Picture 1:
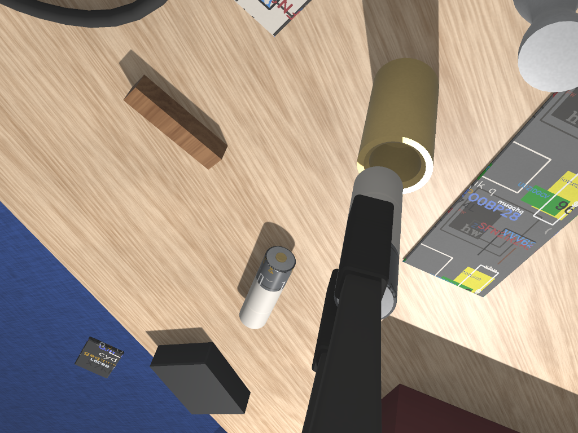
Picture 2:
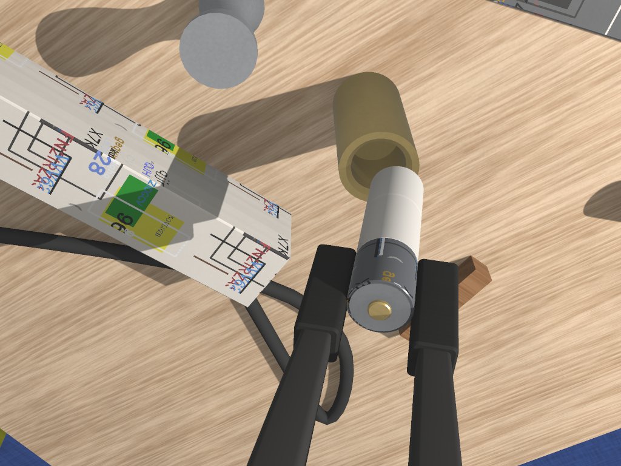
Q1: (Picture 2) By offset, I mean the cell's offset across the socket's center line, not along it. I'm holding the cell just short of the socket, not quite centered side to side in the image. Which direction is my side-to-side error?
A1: Rightward.
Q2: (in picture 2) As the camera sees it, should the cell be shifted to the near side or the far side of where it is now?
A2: the near side
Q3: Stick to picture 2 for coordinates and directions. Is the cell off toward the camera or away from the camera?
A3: away from the camera
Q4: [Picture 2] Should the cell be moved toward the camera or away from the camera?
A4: toward the camera
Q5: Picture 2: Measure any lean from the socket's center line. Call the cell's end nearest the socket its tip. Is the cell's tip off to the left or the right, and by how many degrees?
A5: The right, 10°
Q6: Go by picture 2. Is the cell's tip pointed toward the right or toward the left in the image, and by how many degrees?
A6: Toward the right, 10°
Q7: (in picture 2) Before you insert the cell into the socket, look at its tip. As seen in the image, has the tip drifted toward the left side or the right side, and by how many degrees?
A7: The right side, 10 degrees
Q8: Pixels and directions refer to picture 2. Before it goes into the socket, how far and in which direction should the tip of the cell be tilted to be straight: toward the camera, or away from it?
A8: 3° toward the camera
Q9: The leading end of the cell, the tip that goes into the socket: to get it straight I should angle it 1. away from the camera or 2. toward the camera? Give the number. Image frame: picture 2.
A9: 2
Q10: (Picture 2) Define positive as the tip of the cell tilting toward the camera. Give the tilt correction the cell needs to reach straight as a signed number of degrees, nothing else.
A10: 3
